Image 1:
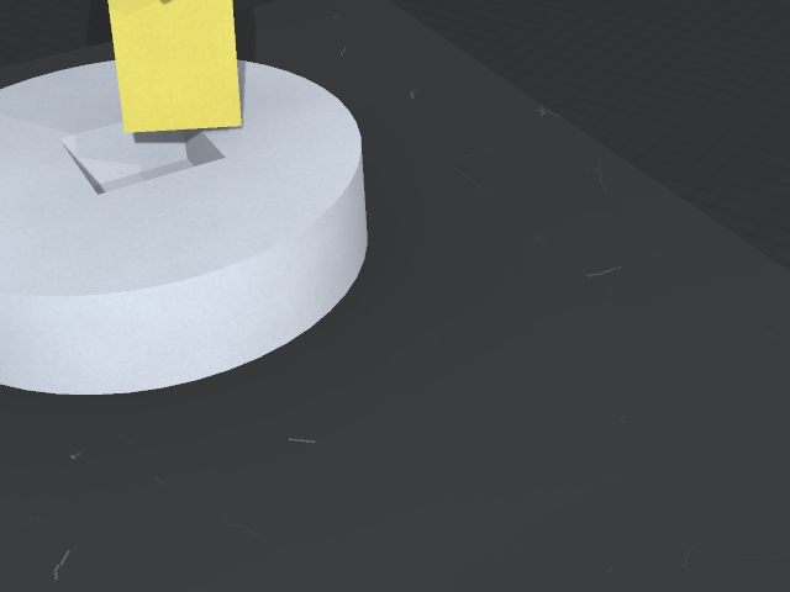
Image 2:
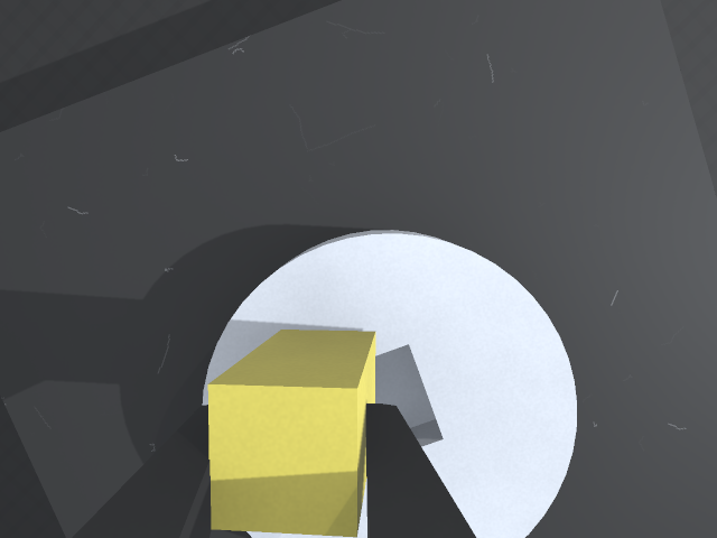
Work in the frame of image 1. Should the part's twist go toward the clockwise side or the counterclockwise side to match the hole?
counterclockwise
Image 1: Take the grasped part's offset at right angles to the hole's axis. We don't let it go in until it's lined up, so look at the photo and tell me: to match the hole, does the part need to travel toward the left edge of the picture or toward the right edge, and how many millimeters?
Toward the left edge, 9.8 mm
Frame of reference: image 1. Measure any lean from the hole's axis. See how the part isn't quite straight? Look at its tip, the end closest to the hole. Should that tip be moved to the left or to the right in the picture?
Right
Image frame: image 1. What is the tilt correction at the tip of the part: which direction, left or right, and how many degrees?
Right, 3°
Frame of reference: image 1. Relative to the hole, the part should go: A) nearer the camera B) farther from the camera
A
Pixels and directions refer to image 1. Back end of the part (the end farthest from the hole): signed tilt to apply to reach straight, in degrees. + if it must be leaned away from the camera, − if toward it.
-5°
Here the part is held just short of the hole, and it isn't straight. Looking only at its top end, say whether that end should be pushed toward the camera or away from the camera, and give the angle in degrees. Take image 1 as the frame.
Toward the camera, 5°
